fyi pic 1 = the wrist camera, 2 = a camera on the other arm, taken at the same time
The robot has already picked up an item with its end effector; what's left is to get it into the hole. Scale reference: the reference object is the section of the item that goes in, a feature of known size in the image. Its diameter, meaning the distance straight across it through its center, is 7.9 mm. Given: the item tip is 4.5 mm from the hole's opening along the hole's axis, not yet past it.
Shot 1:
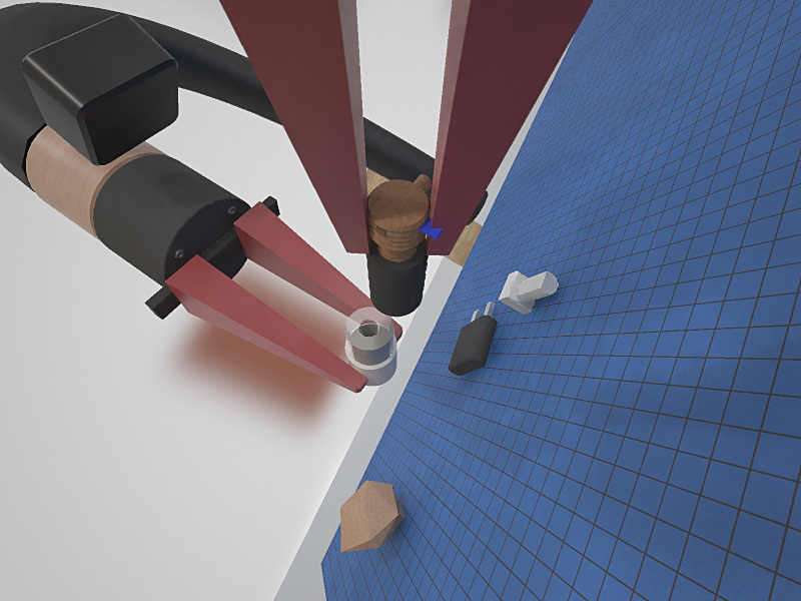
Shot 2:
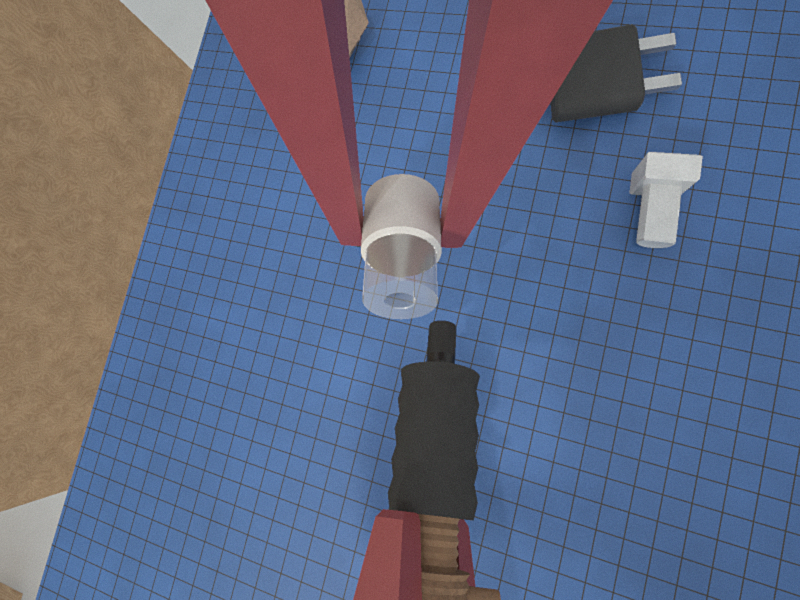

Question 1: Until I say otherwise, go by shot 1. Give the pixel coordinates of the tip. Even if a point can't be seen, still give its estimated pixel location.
[396, 308]
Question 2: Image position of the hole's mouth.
[369, 327]
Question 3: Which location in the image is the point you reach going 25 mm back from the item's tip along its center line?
[396, 279]
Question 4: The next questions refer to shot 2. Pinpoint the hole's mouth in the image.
[400, 301]
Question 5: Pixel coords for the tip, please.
[442, 325]
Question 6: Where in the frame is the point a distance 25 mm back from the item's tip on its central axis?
[437, 414]
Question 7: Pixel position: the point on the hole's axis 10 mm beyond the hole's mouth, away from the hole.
[399, 333]
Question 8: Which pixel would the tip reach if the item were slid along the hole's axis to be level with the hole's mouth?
[442, 312]
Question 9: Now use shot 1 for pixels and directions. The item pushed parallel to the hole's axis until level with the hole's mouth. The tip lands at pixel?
[396, 313]
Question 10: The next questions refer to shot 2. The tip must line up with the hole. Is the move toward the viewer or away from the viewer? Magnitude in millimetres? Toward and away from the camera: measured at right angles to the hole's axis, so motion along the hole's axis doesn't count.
Toward, 6.4 mm
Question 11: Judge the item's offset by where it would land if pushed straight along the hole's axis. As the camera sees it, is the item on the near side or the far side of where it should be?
the far side
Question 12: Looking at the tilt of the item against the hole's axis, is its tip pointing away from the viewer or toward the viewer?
Toward
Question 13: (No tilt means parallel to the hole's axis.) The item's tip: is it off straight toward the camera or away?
Toward, by 3°.
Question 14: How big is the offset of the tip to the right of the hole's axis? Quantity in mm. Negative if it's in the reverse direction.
12.0
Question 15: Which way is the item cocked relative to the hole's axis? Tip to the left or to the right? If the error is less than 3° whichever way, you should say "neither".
Right
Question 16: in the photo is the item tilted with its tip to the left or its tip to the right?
right
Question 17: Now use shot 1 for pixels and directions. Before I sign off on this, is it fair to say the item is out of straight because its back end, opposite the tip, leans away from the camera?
No
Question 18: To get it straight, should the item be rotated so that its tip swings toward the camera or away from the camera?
Toward the camera
